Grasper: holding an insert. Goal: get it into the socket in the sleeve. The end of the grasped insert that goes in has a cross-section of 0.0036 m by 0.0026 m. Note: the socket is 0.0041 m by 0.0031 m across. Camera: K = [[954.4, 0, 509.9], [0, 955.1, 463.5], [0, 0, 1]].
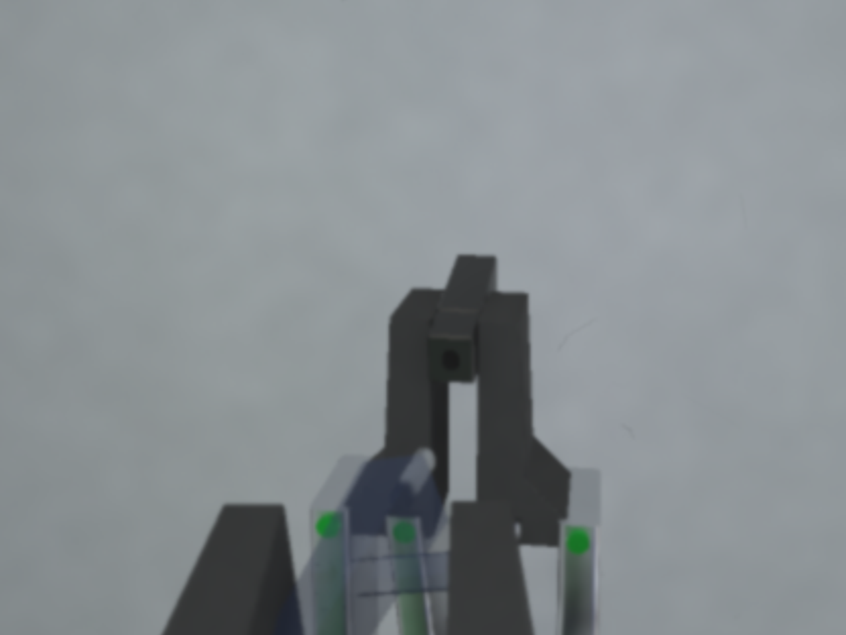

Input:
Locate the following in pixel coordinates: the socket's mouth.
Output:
(450, 360)

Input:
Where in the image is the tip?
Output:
(426, 457)

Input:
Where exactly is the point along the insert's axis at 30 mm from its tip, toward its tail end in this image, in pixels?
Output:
(350, 583)

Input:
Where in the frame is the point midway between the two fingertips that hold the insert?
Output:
(374, 575)

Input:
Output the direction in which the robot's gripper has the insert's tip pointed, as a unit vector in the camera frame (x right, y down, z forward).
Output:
[0.25, -0.53, 0.81]

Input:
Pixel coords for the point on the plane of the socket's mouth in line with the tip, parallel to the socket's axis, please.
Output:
(453, 366)

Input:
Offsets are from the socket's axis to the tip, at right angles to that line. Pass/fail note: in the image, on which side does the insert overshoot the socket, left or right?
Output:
Right

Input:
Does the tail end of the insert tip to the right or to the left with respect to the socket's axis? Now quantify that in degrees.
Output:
left, 8.7 deg

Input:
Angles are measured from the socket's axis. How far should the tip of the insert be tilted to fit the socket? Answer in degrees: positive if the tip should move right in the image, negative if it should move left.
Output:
-8.7°

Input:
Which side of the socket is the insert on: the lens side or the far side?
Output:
the far side

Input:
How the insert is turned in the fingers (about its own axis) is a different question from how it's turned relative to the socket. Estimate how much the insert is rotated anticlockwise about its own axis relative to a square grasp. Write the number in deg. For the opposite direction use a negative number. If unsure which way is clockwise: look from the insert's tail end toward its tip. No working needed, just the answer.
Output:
+16.6

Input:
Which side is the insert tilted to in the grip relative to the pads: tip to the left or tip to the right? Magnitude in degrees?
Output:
right, 16.2 deg

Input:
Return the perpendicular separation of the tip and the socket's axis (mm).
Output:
1.3 mm
